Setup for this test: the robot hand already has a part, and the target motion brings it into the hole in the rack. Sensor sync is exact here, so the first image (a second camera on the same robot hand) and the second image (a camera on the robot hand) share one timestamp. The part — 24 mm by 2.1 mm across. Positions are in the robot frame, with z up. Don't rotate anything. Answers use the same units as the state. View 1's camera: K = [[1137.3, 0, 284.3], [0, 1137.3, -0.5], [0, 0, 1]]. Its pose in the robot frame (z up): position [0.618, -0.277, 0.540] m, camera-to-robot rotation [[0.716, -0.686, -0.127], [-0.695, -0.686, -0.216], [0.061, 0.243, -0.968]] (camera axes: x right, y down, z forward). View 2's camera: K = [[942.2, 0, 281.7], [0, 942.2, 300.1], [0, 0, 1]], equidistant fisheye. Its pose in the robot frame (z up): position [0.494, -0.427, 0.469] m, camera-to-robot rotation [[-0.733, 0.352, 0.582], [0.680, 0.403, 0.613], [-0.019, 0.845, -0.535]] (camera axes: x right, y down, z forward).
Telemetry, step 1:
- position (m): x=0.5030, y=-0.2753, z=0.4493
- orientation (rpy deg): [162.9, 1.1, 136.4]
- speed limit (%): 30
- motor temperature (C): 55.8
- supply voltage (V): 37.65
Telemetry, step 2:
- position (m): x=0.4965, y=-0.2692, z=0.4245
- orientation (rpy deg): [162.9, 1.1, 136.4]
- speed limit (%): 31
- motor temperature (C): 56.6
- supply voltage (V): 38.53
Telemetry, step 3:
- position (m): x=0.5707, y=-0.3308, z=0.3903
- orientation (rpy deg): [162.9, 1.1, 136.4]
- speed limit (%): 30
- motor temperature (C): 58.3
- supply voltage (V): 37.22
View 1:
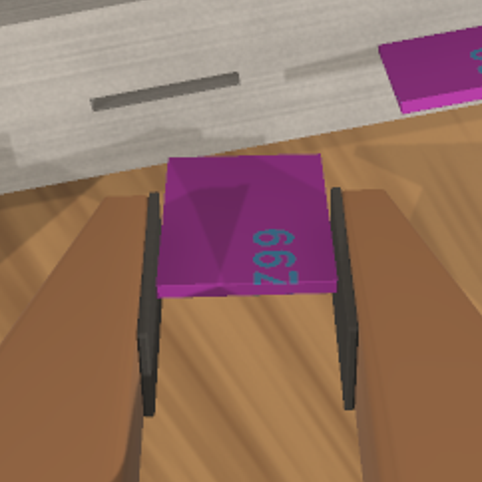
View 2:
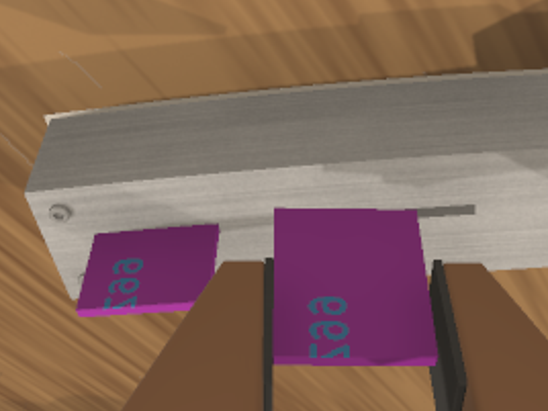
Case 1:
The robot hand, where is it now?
x=0.5707, y=-0.3308, z=0.3903
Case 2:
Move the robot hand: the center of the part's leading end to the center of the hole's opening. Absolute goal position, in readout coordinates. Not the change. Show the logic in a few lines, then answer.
Now at x=0.5707, y=-0.3308, z=0.3903
Move by x=-0.0026, y=0.0154, z=-0.0074
x: 0.5707 - 0.0026 = 0.5681
y: -0.3308 + 0.0154 = -0.3154
z: 0.3903 - 0.0074 = 0.3829
Final answer: x=0.5681, y=-0.3154, z=0.3829
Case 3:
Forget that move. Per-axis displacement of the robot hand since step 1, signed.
x=0.0677, y=-0.0555, z=-0.0590
